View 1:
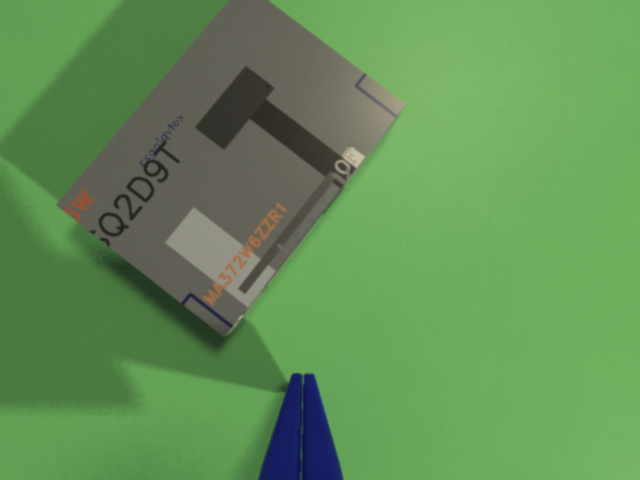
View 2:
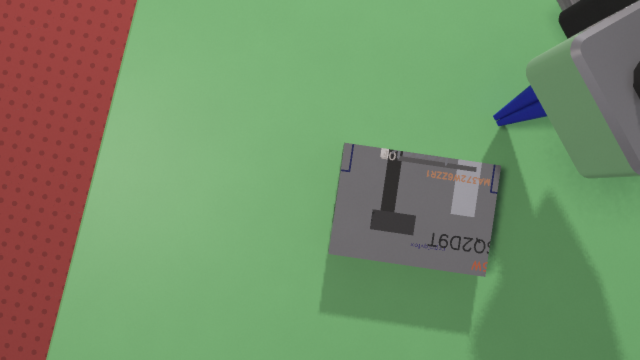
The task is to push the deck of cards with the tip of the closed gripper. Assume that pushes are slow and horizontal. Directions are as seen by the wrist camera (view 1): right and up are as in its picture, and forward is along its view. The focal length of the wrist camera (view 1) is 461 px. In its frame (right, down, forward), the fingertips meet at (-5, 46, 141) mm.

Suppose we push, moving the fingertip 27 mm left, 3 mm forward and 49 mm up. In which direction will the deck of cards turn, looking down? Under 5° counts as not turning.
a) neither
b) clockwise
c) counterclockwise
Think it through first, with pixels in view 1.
The push goes from (302, 389) to (215, 230).
In view 1, it goes mostly up.
The center of mass is at (238, 161).
The push's line passes left of the center of mass.
Pushing up, left of the center of mass, turns it clockwise.
Answer: b

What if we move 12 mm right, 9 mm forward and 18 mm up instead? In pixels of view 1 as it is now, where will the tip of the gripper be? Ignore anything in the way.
(339, 326)

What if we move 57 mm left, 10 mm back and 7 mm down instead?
(100, 427)
